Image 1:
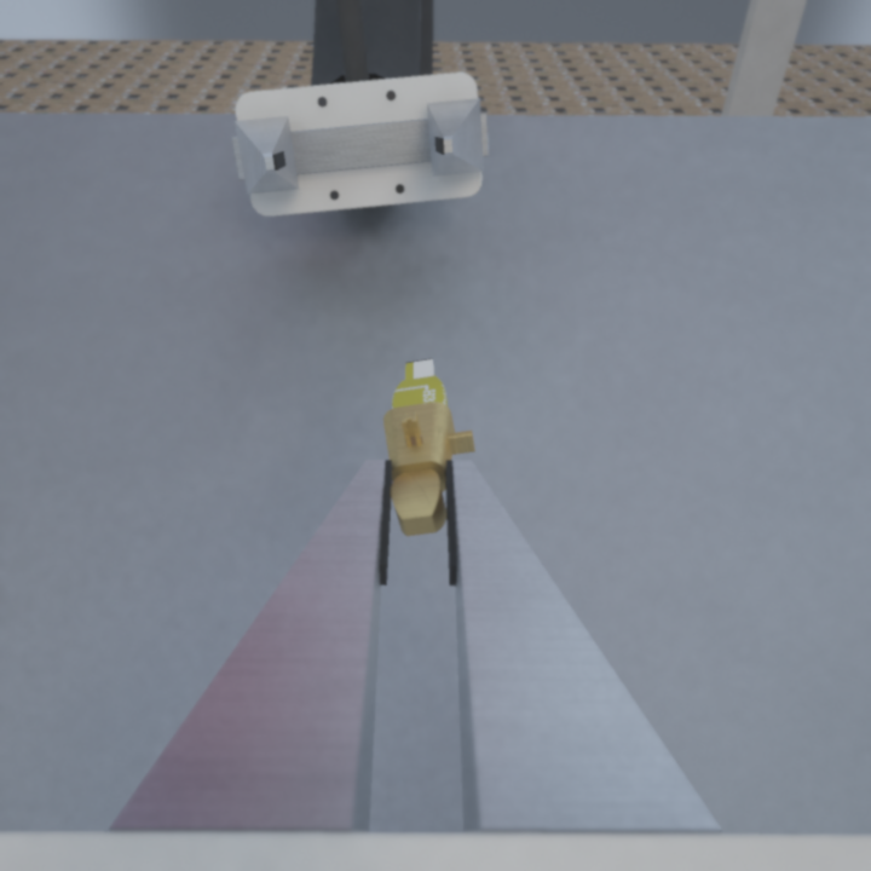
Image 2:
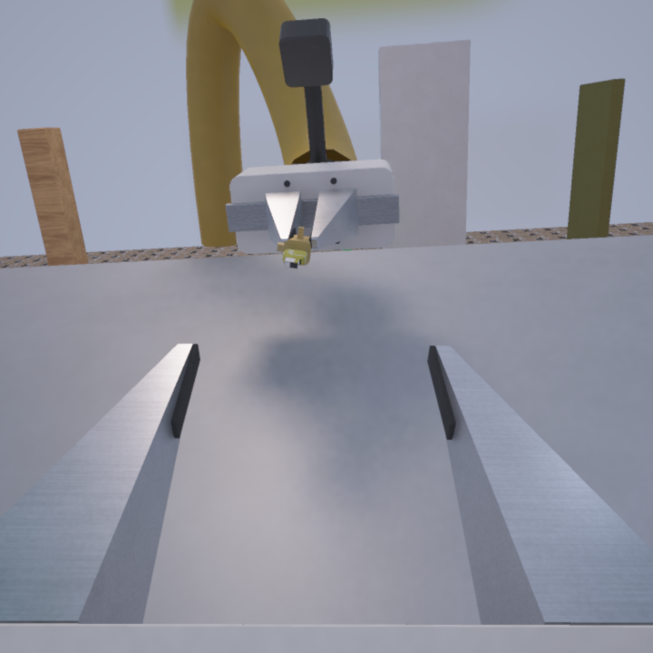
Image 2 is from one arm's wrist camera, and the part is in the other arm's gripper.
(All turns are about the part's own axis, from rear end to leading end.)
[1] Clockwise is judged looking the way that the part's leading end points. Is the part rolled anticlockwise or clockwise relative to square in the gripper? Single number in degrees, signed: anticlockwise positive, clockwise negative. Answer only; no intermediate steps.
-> +10.9
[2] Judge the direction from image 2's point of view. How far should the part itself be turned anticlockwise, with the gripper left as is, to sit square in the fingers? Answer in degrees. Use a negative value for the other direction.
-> +10.9
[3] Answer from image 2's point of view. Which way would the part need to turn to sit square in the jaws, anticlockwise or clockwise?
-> Anticlockwise
